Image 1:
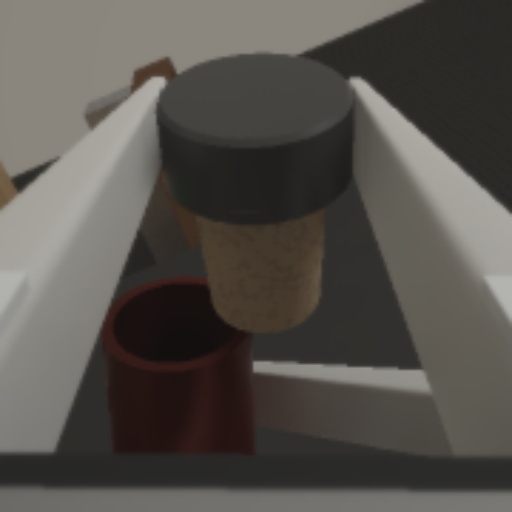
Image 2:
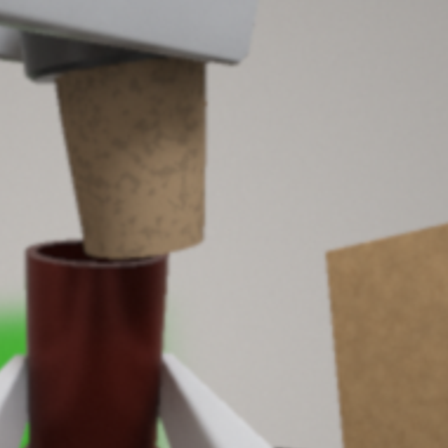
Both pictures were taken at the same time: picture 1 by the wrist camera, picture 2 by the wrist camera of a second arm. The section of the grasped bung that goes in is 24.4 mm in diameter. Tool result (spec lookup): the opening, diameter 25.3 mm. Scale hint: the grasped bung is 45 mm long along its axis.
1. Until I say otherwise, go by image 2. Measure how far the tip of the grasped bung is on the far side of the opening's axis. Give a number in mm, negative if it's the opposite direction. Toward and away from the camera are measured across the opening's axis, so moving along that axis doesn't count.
-15.3
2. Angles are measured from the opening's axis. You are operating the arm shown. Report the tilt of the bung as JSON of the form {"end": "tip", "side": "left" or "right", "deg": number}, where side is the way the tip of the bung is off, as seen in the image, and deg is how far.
{"end": "tip", "side": "right", "deg": 7.7}
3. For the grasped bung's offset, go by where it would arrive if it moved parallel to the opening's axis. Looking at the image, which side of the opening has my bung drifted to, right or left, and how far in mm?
Right, 9.0 mm
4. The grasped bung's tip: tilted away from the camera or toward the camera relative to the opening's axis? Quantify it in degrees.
Away, 1.4°
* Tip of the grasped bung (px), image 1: (265, 292)
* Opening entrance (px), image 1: (177, 319)
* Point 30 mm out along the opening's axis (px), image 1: (168, 182)
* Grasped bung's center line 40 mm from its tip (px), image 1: (255, 116)
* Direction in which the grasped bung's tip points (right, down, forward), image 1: [0.05, 0.90, 0.44]
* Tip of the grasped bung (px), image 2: (144, 243)
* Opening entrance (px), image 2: (96, 251)
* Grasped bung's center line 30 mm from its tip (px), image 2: (128, 61)
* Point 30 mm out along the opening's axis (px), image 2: (100, 94)
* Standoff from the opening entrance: 4.4 mm
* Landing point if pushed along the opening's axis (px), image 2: (142, 267)
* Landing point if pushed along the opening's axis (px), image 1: (265, 311)
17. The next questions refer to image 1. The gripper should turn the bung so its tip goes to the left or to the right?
So the tip goes to the left.
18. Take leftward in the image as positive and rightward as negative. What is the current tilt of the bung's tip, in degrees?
-2.4°
